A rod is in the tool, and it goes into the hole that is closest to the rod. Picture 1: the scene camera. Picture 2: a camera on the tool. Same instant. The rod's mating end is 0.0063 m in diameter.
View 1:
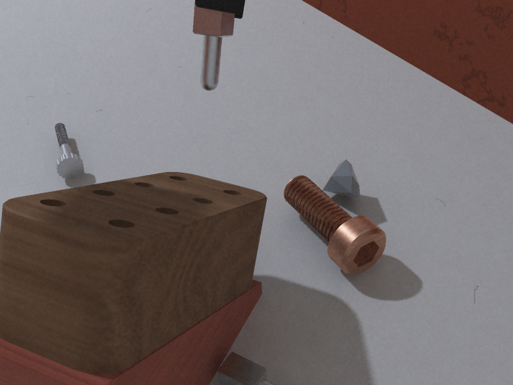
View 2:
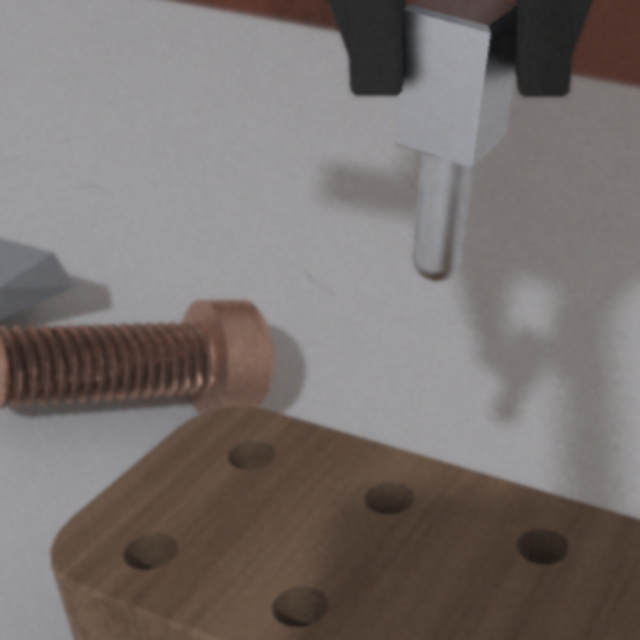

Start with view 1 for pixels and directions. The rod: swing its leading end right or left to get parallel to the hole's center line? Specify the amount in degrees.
4 degrees left

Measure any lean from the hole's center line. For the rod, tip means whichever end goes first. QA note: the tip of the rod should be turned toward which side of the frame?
Left
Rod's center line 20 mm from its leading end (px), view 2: [451, 129]
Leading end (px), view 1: [208, 90]
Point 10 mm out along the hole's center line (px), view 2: [386, 445]
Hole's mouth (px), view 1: [203, 200]
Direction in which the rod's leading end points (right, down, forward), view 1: [-0.11, 0.95, 0.31]
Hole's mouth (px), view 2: [389, 498]

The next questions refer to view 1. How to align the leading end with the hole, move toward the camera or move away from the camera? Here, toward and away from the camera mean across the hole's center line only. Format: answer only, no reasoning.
Away
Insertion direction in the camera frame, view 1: [-0.17, 0.96, 0.20]
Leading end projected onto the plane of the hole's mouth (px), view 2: [437, 515]
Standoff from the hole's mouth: 39.8 mm
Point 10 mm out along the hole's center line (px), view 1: [207, 174]

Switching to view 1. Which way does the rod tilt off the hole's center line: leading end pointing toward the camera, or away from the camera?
Away
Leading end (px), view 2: [434, 277]

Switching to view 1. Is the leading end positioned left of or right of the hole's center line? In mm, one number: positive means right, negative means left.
-4.2

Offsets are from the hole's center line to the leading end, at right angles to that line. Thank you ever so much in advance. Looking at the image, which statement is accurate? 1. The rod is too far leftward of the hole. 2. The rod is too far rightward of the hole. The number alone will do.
1
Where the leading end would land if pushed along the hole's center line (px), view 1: [190, 203]
